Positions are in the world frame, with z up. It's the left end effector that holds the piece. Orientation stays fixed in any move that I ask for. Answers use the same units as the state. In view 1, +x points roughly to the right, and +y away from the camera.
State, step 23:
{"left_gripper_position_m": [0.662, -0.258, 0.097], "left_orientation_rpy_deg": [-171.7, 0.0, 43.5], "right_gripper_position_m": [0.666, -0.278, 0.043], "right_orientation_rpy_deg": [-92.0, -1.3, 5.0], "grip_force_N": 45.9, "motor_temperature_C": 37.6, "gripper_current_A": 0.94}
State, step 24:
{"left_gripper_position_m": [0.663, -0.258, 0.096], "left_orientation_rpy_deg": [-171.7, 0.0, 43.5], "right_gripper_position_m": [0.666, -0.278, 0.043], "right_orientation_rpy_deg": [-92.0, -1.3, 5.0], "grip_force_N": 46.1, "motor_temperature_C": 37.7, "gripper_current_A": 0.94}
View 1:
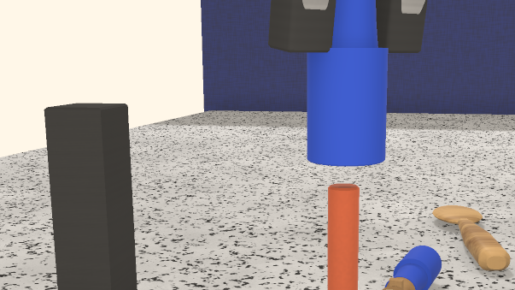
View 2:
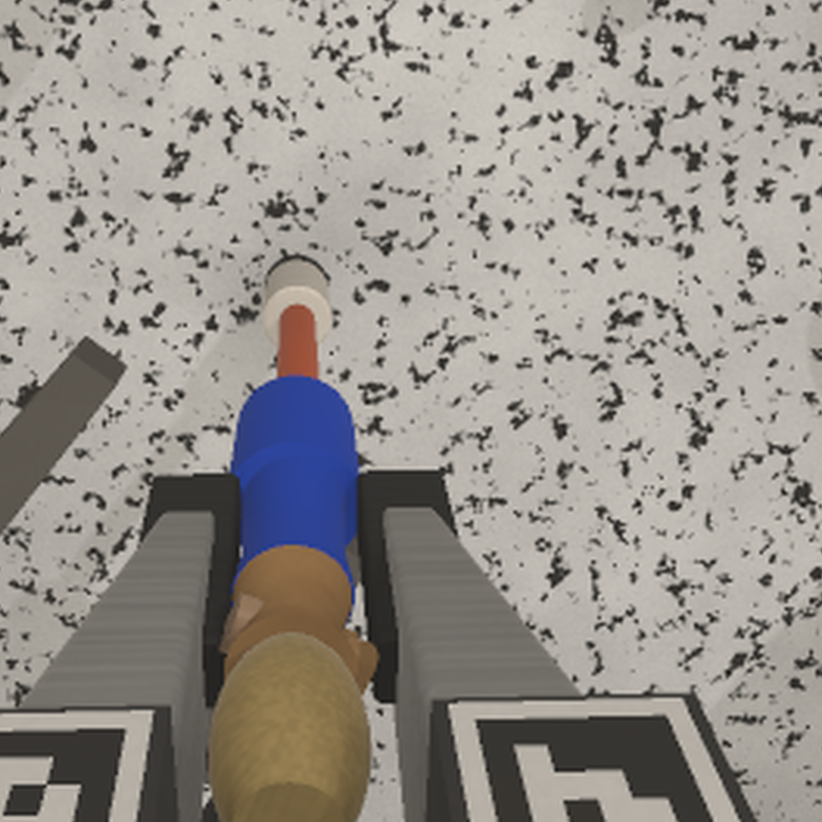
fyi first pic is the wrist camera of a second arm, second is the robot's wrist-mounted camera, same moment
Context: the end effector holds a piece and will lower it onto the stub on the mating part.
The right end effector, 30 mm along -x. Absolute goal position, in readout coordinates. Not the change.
[0.636, -0.278, 0.043]

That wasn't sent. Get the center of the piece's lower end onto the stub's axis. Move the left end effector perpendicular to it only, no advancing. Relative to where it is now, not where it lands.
[-0.001, 0.001, 0.000]

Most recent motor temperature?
37.7 C
